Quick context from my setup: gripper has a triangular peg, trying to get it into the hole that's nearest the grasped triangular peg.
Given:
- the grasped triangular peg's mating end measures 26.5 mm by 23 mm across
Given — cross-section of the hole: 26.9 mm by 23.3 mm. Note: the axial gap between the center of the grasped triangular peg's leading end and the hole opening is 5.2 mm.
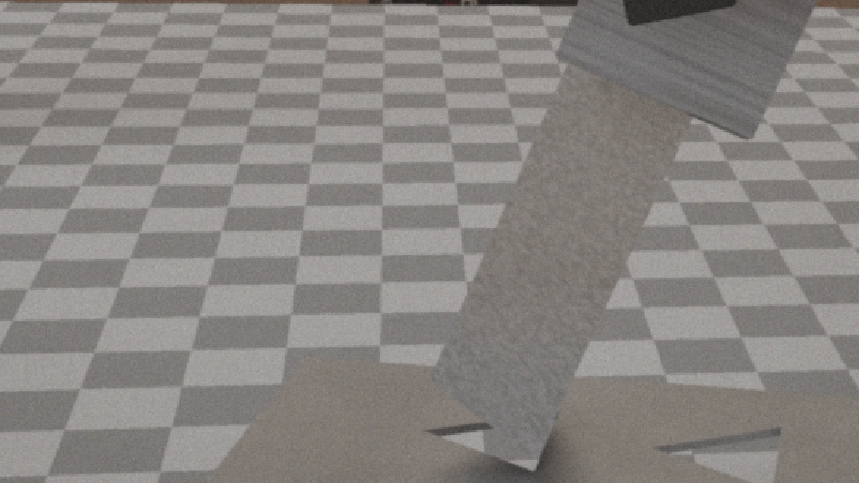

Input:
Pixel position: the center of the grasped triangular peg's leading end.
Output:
(506, 410)

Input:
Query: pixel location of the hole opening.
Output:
(505, 436)

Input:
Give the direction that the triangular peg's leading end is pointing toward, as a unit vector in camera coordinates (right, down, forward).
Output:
[-0.41, 0.88, 0.26]

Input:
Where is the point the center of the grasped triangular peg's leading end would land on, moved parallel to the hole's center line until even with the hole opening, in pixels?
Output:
(505, 436)

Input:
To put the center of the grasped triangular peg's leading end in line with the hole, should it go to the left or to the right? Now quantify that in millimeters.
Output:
0 mm

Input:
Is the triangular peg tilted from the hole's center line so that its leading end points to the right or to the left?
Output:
Left

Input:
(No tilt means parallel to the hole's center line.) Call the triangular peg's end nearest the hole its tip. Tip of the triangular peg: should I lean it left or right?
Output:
Right.

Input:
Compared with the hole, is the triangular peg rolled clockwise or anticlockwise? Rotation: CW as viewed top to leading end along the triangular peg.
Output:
Anticlockwise

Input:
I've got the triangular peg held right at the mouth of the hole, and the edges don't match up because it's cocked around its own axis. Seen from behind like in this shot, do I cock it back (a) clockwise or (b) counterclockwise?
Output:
a

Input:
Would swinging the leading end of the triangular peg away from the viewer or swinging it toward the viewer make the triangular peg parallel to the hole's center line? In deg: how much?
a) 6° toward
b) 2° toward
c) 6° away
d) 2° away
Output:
a

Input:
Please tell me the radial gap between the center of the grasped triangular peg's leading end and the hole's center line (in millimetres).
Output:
0 mm
